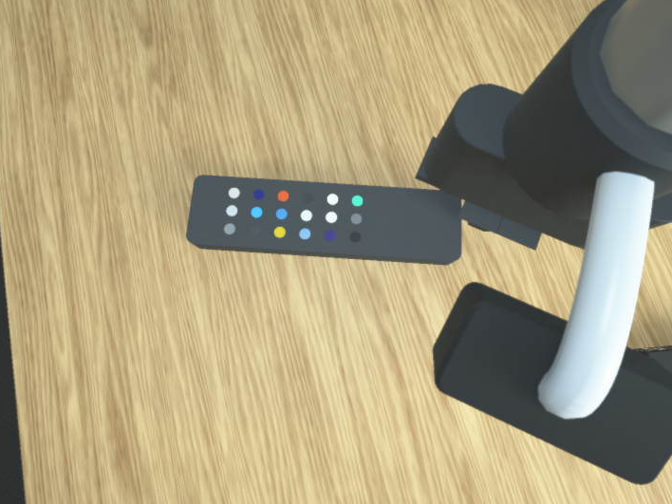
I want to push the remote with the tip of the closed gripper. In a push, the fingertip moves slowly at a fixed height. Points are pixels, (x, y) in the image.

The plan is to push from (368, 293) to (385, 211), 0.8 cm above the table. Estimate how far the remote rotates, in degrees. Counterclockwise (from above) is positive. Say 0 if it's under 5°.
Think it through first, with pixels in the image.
In the image, it goes mostly up.
The center of mass is at (325, 220).
The push's line passes right of the center of mass.
Pushing up, right of the center of mass, turns it counterclockwise.
Answer: 25
